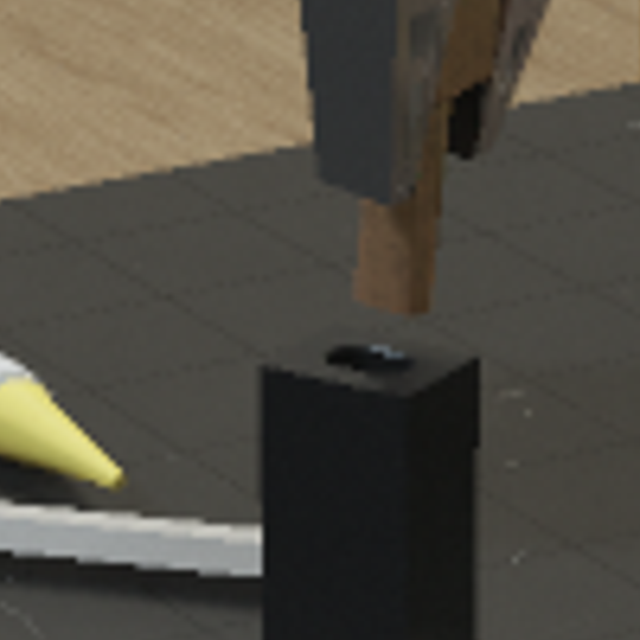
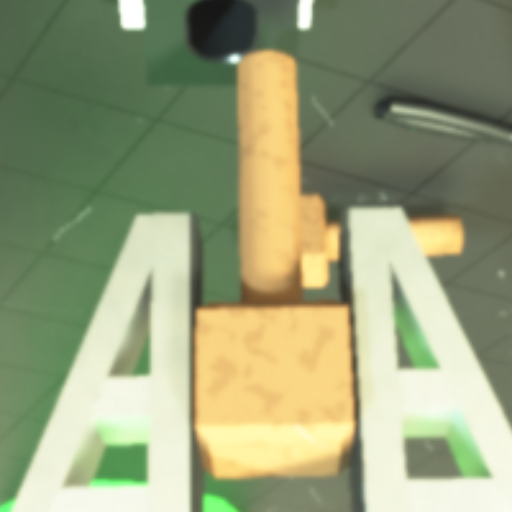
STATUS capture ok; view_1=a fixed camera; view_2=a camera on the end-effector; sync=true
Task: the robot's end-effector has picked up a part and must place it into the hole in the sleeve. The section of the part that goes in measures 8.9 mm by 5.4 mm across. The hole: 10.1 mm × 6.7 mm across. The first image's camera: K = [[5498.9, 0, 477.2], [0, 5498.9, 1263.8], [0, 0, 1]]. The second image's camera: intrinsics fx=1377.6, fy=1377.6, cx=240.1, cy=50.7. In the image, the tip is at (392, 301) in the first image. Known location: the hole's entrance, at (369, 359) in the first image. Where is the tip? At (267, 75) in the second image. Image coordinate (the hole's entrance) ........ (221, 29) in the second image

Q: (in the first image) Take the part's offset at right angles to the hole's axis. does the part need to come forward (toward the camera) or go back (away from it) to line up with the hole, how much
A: forward, 3.5 mm
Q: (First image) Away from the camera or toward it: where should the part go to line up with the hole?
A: Toward it
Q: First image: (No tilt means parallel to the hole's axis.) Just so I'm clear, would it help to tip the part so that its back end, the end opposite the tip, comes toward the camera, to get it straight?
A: No
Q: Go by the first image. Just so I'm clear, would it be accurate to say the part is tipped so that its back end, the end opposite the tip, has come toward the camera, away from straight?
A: Yes
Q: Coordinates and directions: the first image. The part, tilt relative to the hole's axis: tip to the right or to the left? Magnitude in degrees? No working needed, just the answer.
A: Left, 5°
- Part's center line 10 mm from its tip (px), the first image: (400, 215)
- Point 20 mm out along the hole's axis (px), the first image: (369, 183)
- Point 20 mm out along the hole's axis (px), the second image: (221, 205)
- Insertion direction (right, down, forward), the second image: [-0.01, -0.80, 0.61]
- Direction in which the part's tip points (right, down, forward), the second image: [-0.01, -0.85, 0.53]
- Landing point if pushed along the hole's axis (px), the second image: (265, 31)
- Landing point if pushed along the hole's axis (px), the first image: (392, 348)
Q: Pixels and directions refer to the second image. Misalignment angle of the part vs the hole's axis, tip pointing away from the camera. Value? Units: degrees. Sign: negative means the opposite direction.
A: -5
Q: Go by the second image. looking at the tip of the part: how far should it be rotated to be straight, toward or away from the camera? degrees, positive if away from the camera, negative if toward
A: +5°
